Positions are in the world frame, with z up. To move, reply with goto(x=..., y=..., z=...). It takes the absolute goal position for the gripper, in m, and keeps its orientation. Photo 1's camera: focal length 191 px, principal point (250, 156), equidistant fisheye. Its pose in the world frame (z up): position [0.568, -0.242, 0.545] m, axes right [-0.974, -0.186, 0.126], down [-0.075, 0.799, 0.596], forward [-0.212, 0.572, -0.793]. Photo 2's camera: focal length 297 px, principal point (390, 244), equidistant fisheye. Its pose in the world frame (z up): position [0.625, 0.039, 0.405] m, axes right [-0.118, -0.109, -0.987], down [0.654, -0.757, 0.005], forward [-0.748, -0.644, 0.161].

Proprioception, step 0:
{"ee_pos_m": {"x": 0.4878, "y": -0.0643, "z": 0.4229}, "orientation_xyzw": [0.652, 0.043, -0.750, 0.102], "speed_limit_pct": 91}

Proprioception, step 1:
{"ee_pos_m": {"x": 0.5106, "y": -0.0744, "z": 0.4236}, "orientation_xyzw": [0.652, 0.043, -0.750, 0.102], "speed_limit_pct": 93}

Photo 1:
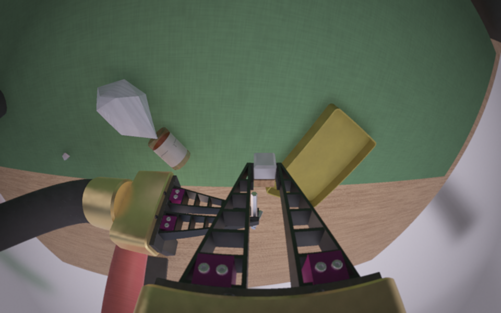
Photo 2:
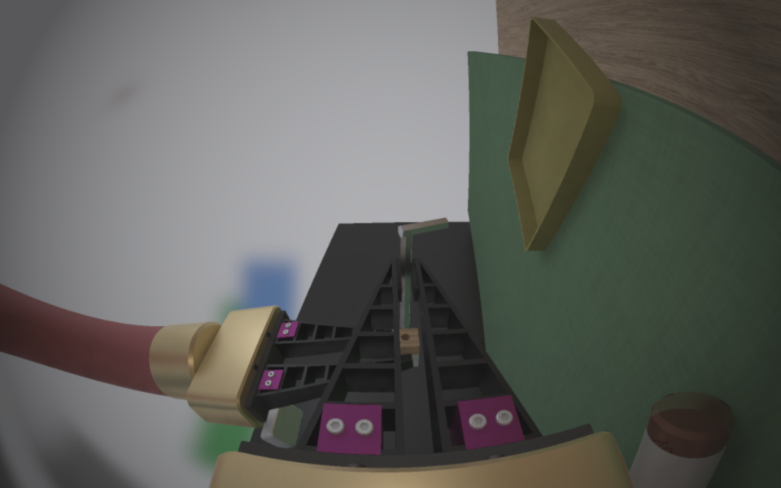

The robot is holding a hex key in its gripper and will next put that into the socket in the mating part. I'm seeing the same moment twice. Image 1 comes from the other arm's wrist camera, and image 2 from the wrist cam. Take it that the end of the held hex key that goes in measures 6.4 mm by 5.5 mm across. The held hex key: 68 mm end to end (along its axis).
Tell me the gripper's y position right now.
-0.0744
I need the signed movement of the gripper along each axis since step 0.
{"x": 0.0228, "y": -0.0101, "z": 0.0007}
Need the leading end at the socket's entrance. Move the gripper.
goto(x=0.5063, y=-0.0947, z=0.4249)
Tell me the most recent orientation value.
[0.652, 0.043, -0.750, 0.102]
